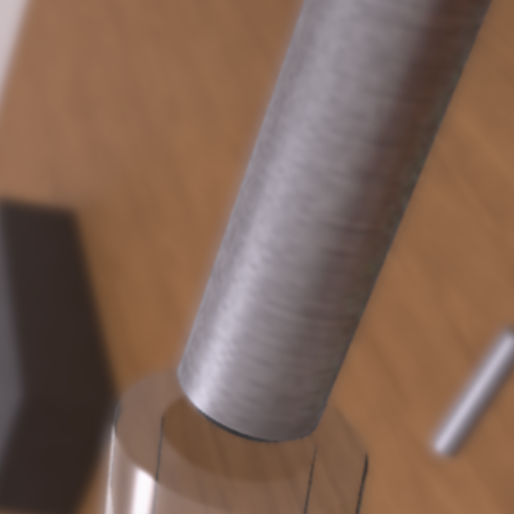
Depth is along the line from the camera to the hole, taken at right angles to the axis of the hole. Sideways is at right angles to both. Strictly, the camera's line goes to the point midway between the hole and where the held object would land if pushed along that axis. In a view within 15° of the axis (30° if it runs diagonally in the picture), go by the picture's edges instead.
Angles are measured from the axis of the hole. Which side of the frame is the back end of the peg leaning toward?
Right
